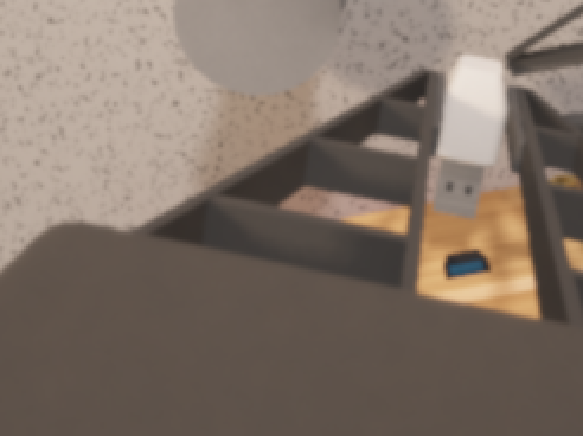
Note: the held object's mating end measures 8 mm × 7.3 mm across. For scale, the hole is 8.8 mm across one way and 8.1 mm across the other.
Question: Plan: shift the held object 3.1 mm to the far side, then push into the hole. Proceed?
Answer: Not yet. That move goes the wrong way. Tilt the held object's rear end 19 degrees left and 3 degrees to the near side, pivoting on its tip. Roll it 9 degrees counterclockwise, as seen from its rear end. Shift the held object 3.1 mm to the near side. Then guide it straight in.
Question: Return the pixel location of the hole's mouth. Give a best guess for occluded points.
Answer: [465, 263]
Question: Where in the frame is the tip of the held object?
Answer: [453, 206]
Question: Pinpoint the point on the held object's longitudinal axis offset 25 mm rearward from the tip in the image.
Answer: [477, 85]
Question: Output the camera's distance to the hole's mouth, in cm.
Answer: 16.4 cm
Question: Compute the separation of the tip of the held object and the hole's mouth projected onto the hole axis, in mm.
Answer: 10.5 mm
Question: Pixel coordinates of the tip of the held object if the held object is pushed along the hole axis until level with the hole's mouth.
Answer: [462, 254]
